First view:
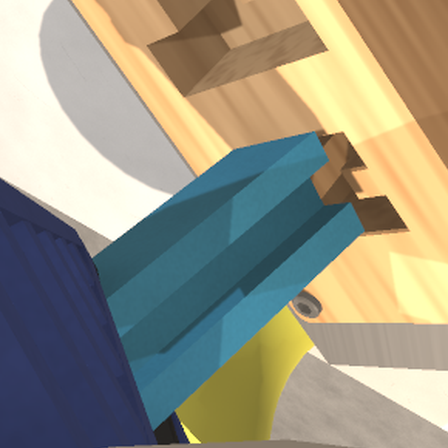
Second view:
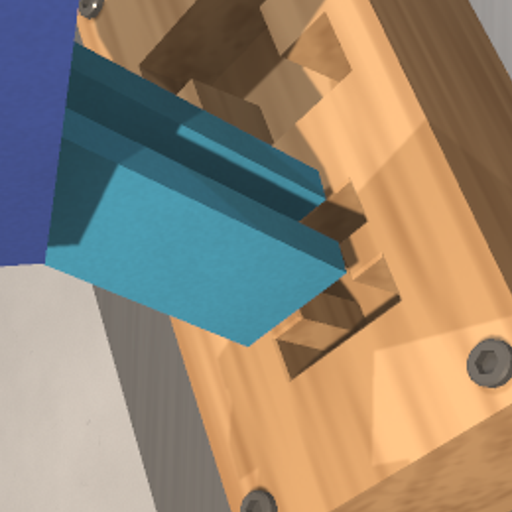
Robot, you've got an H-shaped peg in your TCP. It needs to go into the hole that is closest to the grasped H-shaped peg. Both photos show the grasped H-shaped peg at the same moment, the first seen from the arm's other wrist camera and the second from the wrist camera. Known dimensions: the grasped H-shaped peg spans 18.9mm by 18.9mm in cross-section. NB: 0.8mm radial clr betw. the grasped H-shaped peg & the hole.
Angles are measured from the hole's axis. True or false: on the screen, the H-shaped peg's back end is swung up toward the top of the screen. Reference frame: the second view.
True
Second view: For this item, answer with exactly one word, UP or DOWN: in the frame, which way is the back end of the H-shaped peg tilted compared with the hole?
UP
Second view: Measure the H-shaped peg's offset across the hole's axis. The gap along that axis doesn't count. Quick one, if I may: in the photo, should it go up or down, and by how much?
Down, 2 mm
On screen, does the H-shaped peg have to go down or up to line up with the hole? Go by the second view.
Down
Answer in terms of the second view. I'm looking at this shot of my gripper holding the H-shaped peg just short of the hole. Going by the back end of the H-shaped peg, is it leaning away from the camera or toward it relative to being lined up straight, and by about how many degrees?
Away from the camera, 6°
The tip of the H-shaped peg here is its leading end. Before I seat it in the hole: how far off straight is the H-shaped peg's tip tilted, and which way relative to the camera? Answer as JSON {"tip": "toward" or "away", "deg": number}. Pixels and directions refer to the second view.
{"tip": "toward", "deg": 6}
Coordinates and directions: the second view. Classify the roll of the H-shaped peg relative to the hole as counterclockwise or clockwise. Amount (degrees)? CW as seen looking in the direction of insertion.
clockwise, 1 deg
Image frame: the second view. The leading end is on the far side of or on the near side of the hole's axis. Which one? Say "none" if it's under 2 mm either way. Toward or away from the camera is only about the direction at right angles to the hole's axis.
far side
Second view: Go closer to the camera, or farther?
Closer.
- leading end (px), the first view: [296, 188]
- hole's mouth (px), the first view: [326, 189]
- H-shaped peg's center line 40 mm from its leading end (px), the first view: [144, 316]
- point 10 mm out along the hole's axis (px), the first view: [297, 226]
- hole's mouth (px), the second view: [318, 281]
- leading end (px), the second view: [282, 259]
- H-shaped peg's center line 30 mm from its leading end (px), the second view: [119, 183]
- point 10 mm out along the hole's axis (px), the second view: [270, 267]
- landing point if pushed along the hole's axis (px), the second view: [302, 265]
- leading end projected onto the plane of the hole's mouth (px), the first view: [308, 173]
